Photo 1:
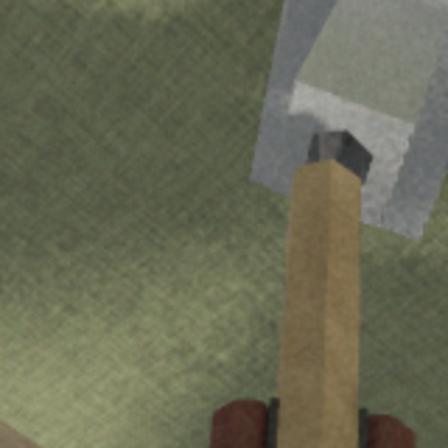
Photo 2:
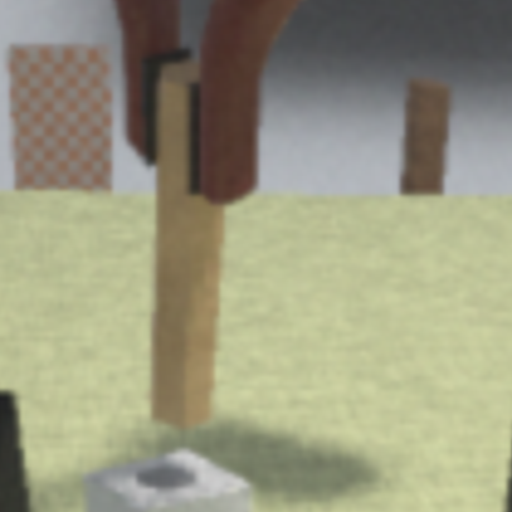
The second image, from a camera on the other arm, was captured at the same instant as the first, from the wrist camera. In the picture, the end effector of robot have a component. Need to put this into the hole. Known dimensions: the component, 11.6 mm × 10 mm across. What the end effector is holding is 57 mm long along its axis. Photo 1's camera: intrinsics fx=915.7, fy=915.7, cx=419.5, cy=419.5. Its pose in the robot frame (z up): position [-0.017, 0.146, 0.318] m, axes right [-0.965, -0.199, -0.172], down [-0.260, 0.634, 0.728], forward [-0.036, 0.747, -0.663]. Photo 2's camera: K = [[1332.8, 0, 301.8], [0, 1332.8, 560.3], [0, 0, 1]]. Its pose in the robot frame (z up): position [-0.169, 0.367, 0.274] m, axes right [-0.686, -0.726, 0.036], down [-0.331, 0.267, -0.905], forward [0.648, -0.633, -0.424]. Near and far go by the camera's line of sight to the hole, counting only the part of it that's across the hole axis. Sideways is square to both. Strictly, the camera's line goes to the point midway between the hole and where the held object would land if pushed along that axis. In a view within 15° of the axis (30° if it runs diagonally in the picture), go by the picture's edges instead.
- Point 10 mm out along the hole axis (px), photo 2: (166,423)
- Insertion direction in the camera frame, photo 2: [-0.04, 0.90, 0.42]

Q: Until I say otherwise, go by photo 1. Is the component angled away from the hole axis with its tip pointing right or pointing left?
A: Left

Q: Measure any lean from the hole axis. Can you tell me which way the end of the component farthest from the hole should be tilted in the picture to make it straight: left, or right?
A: Left
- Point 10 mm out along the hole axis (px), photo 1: (324,194)
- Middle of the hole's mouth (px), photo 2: (167,478)
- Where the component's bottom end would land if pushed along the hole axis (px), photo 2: (180,474)
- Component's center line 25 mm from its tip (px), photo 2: (186,277)
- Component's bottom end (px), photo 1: (325,187)
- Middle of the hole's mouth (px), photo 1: (339,159)
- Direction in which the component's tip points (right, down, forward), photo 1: [-0.03, -0.84, 0.54]
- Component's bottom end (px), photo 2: (180,410)
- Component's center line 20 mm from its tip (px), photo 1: (321,285)
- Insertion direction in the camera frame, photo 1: [0.17, -0.73, 0.66]

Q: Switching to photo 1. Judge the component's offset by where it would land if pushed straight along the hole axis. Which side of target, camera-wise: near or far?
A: Near.
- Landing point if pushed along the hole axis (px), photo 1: (342,146)

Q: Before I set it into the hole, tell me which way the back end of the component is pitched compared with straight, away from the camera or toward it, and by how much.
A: Away from the camera by 4.4°

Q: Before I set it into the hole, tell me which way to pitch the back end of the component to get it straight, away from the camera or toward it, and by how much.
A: Toward the camera by 4.4°
